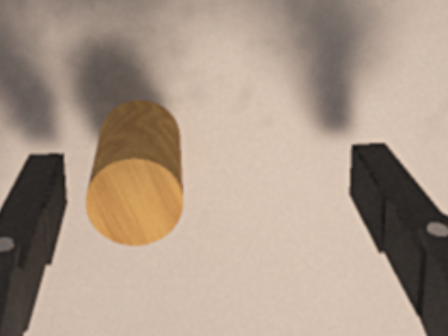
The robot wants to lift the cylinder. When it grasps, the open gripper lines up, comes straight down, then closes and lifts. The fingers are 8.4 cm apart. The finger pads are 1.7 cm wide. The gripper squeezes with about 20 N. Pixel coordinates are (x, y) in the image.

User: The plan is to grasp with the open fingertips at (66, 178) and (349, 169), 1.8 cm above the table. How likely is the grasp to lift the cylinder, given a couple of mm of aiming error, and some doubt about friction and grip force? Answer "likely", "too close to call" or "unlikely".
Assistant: likely
